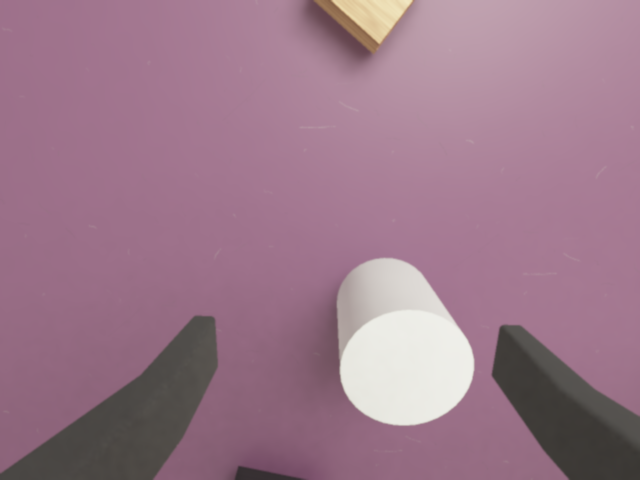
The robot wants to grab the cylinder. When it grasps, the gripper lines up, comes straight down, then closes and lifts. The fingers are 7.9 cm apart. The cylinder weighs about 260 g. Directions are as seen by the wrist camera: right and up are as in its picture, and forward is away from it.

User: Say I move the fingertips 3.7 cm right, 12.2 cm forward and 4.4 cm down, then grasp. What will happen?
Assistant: It's held firmly, and lifts cleanly.

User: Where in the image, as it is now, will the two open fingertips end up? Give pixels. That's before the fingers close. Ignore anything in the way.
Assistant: (332, 357) and (460, 361)

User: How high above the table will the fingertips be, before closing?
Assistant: 4.6 cm
